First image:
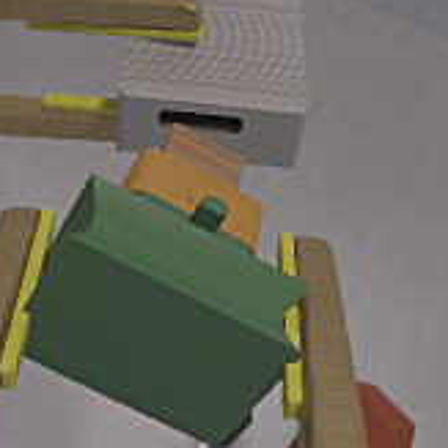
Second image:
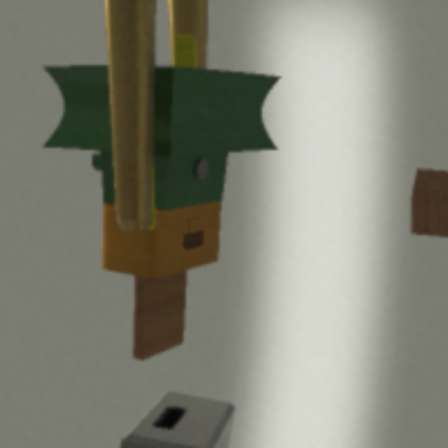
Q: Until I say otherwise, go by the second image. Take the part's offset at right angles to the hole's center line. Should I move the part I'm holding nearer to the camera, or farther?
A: I should move it nearer.
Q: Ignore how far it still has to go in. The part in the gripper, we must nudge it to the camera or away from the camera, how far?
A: To the camera, 2.2 mm.
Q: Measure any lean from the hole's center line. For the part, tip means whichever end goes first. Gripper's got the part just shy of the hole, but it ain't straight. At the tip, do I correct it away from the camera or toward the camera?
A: Toward
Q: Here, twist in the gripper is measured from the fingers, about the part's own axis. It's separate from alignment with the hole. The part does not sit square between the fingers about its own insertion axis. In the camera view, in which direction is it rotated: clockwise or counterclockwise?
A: Clockwise
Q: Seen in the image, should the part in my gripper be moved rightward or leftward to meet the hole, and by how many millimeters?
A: Rightward, 4.1 mm
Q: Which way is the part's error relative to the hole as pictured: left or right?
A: Left
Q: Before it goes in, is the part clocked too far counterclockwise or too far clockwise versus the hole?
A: clockwise
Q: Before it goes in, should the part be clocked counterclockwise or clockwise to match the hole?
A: counterclockwise
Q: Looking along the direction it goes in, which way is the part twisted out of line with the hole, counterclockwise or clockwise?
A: It's twisted 21° clockwise out of line.
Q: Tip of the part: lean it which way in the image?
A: Left
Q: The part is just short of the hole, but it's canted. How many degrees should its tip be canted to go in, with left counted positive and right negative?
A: +5°
